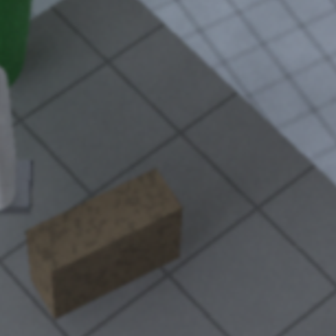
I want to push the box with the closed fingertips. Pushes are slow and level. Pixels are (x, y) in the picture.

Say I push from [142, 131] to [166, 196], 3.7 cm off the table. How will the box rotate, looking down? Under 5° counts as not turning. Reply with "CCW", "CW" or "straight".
CW
